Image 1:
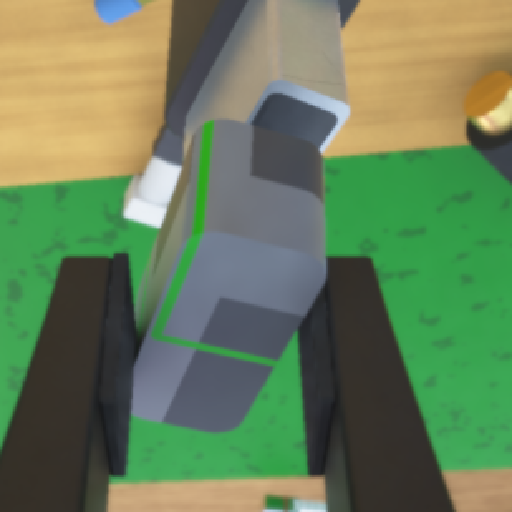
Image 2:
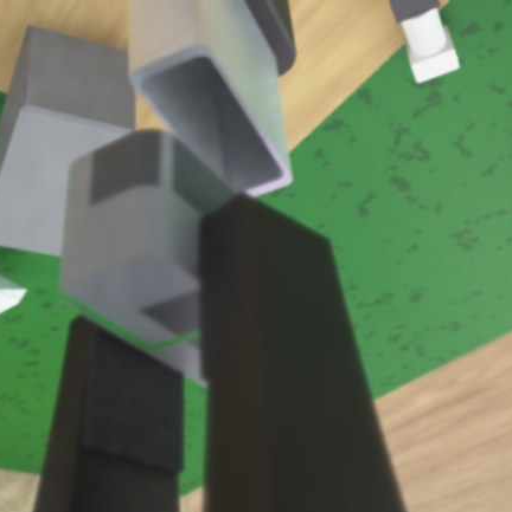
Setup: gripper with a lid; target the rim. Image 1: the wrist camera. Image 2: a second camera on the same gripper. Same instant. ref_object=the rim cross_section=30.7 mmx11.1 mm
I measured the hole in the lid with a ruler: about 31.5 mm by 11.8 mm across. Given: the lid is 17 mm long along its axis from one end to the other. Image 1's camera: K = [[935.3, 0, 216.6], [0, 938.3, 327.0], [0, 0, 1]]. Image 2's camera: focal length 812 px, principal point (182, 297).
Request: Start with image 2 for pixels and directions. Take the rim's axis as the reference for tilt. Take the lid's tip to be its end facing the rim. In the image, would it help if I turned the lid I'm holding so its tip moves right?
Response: No
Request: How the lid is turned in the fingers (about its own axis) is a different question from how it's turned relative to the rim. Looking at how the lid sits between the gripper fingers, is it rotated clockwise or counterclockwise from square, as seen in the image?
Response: Clockwise
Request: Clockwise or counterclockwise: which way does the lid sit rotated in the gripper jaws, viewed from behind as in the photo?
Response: Clockwise
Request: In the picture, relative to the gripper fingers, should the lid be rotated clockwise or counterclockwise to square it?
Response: It should be rotated counterclockwise.
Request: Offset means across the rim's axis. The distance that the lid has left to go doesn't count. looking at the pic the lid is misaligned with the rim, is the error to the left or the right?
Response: to the left
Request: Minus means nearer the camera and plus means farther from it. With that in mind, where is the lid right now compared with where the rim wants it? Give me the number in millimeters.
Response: +2.2 mm
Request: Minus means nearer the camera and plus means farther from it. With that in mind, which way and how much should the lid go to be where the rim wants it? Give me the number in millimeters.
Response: -2.2 mm
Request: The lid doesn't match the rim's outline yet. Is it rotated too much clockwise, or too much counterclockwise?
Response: It's rotated too much counterclockwise.
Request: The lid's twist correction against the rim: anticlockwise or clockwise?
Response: The twist correction is clockwise.
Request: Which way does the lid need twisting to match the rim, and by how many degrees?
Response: Clockwise, 8°
